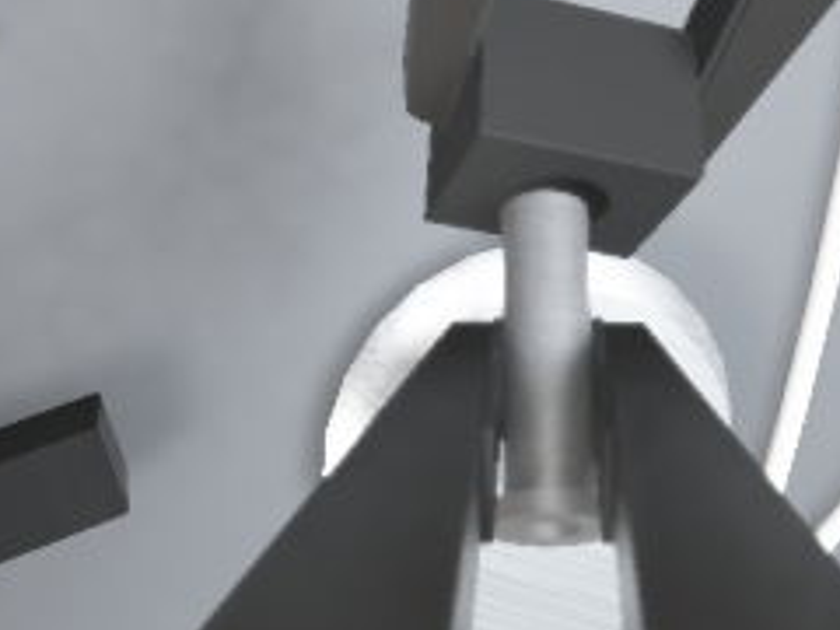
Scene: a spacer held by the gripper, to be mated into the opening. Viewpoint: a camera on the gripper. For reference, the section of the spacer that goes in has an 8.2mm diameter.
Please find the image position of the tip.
(544, 211)
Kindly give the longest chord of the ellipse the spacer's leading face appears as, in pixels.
84 px
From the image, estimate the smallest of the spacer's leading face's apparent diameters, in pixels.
39 px
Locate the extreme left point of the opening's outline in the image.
(508, 203)
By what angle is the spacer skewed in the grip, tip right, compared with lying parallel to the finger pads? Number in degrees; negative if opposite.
-1
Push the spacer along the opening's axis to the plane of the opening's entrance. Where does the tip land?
(544, 195)
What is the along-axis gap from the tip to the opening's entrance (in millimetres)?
1.8 mm
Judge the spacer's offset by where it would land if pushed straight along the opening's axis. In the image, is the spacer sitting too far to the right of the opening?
No
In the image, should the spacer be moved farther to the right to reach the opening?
Yes
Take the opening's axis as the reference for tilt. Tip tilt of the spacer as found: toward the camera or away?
As found, the tip is tilted 2° toward the camera.
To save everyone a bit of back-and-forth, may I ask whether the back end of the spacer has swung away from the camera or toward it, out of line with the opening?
Away
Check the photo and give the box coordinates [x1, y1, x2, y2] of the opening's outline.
[508, 176, 610, 228]
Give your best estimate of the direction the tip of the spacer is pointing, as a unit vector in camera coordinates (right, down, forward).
[-0.01, -0.83, 0.56]
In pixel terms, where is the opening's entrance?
(559, 203)
